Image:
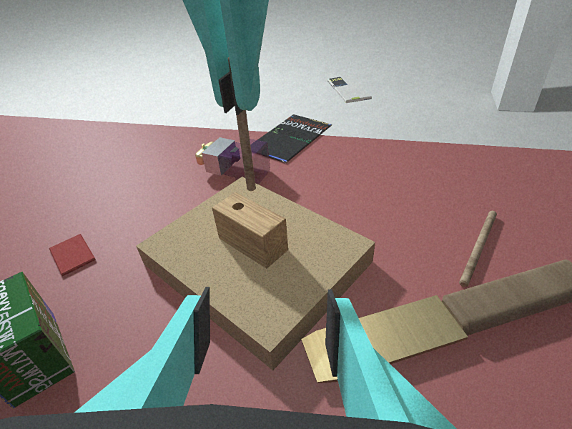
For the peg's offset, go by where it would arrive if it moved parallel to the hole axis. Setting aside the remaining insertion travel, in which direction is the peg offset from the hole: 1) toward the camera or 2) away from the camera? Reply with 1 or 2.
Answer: 1
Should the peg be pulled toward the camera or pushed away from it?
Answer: pushed
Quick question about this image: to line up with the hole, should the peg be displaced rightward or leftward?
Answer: It should be displaced leftward.
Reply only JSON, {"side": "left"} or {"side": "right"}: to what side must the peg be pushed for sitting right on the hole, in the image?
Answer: {"side": "left"}
